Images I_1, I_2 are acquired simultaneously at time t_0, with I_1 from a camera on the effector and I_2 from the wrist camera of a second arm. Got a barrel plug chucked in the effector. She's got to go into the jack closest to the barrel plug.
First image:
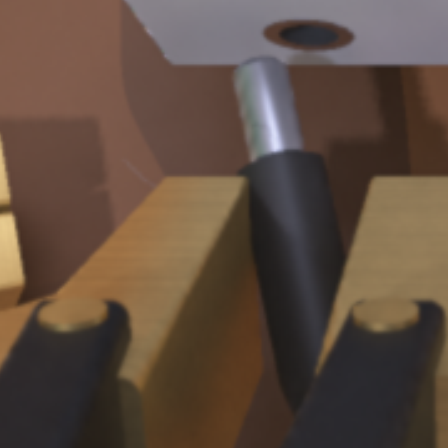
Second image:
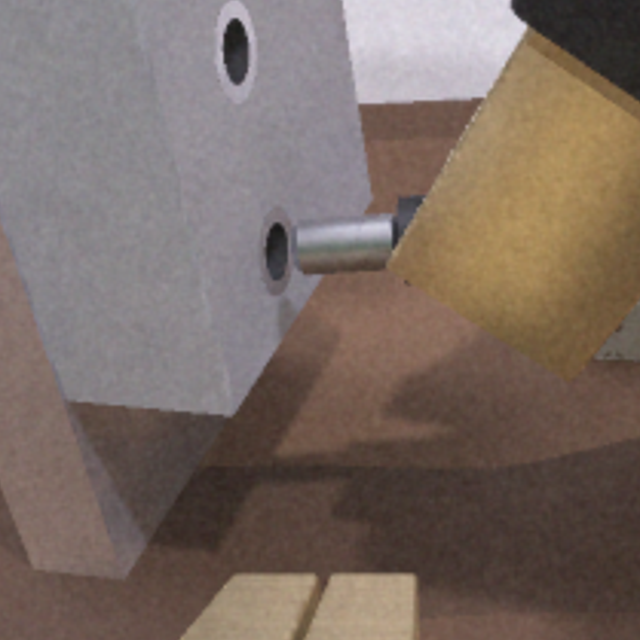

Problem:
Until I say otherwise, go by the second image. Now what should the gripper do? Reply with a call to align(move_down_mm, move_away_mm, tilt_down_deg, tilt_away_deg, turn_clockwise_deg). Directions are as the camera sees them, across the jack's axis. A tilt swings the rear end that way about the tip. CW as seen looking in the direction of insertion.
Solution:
align(0.4, 5.4, 8, -12, 0)
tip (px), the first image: (258, 63)
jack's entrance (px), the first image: (308, 35)
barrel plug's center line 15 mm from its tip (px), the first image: (288, 206)
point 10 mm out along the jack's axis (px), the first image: (305, 129)
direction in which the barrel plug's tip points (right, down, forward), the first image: [-0.24, -0.94, 0.24]
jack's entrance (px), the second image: (276, 251)
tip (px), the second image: (294, 248)
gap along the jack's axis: 0.0042 m
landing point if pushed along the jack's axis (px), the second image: (255, 245)
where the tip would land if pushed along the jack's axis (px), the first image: (260, 24)
